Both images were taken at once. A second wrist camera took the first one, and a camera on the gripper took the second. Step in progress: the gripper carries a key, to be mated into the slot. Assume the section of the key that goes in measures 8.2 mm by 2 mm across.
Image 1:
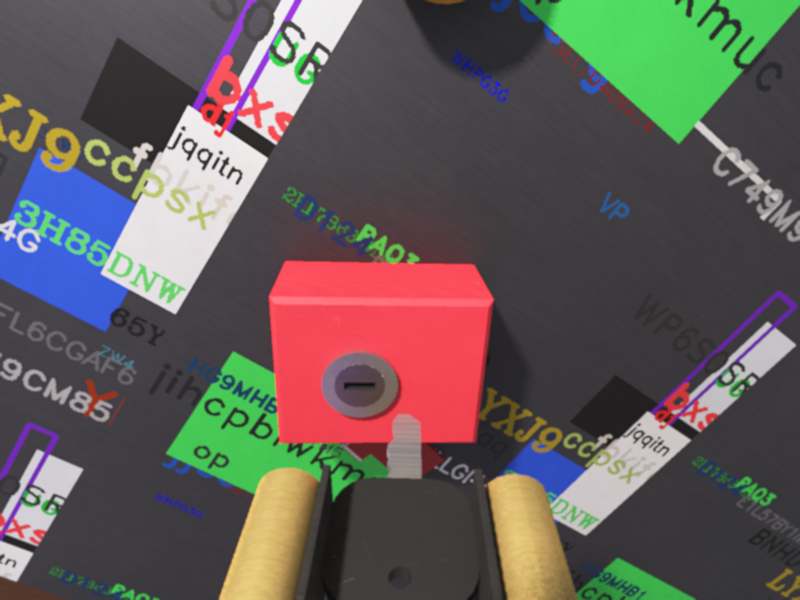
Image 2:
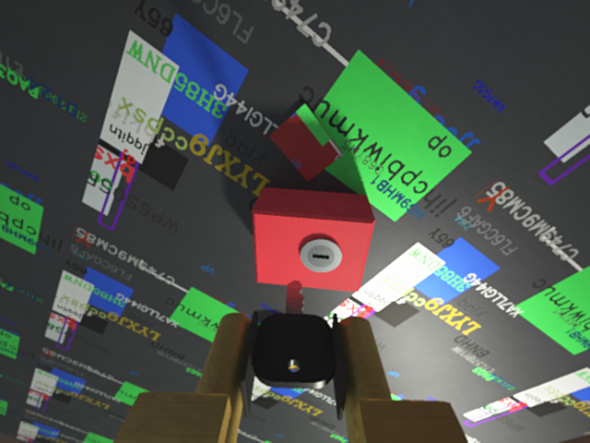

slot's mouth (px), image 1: (359, 386)
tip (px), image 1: (403, 417)
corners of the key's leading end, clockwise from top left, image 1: (398, 413), (408, 414), (408, 420), (398, 420)
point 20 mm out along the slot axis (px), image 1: (358, 431)
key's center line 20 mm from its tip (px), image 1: (402, 479)
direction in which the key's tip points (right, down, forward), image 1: [0.02, -0.46, 0.89]
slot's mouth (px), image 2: (320, 256)
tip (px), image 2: (296, 282)
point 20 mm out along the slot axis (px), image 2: (320, 283)
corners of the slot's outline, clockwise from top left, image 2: (312, 253), (329, 255), (329, 259), (312, 257)
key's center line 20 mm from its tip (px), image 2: (295, 314)
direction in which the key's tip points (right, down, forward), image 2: [0.02, -0.46, 0.89]
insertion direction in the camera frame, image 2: [0.10, -0.51, 0.85]
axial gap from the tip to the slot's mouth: 18 mm
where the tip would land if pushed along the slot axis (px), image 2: (299, 258)
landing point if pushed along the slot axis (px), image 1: (399, 378)
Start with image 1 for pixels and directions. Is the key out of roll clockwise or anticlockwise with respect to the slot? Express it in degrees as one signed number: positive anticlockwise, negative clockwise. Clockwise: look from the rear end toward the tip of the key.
1
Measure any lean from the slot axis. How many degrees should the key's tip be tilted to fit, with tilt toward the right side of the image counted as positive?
-5°
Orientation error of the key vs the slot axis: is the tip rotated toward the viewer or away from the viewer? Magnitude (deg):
4 degrees toward
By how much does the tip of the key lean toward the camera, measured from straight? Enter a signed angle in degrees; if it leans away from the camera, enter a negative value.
4°
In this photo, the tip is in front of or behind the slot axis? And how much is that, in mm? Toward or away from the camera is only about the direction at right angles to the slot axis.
2 mm in front
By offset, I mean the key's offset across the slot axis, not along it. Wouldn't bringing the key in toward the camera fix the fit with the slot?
No
